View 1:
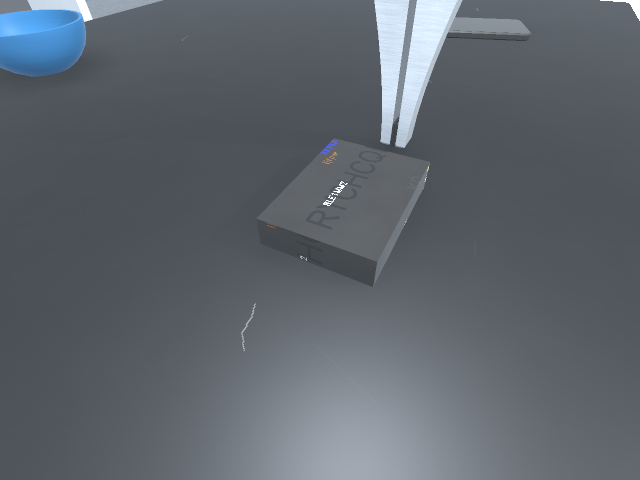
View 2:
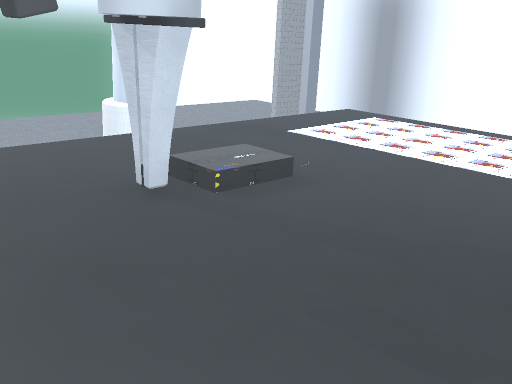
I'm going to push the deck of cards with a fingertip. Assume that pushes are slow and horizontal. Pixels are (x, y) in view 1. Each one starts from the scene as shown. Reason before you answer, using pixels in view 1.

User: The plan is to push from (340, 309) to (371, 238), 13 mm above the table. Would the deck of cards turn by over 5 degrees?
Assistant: Center of mass: (350, 200)
Looking along the push, its line passes 20 mm right of the center of mass.
Pushing on the right turns it counterclockwise.
Answer: Yes.

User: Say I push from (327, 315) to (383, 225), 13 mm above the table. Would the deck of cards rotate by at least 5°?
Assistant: Center of mass: (350, 200)
Looking along the push, its line passes 25 mm right of the center of mass.
Pushing on the right turns it counterclockwise.
Answer: Yes.
